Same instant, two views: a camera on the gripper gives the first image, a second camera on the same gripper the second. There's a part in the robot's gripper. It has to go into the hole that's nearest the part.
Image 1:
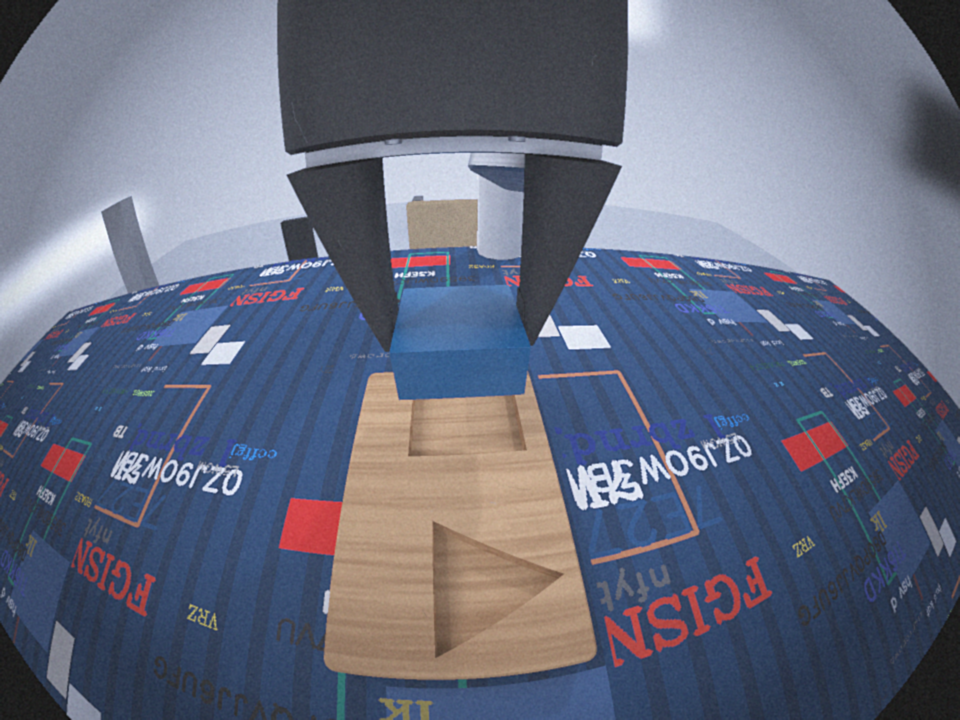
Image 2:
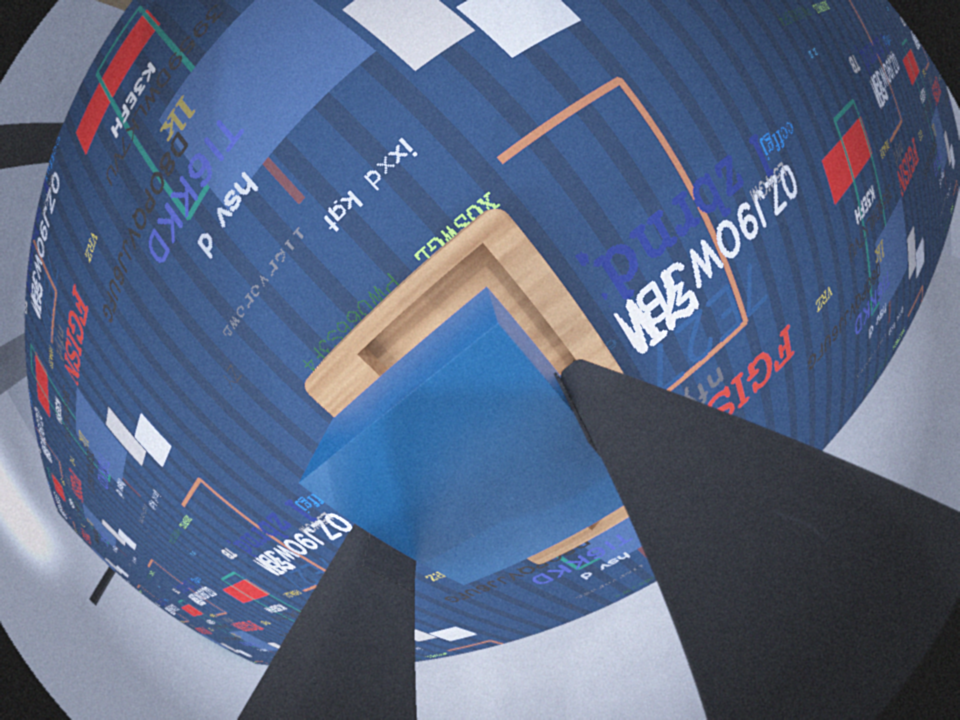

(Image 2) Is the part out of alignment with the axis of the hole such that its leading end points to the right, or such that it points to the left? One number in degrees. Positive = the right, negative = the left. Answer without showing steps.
0.0
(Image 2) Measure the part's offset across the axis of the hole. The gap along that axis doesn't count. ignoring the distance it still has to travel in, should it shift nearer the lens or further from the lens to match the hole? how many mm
nearer the lens, 1.8 mm
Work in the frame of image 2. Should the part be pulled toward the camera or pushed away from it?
pulled
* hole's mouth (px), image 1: (464, 410)
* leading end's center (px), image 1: (459, 358)
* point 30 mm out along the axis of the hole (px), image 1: (463, 366)
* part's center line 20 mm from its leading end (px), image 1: (458, 320)
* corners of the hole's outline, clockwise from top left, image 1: (414, 377), (509, 373), (527, 450), (408, 456)
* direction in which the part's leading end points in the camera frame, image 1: [0.00, 0.79, 0.61]
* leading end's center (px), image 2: (472, 429)
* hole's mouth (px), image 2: (471, 361)
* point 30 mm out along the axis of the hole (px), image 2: (475, 411)
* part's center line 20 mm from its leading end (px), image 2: (475, 488)
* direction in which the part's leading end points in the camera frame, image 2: [-0.03, -0.40, 0.92]
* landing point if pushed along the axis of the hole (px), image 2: (469, 366)
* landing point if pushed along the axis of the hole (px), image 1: (461, 412)
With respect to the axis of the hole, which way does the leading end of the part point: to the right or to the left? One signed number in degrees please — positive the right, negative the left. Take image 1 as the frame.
0.0
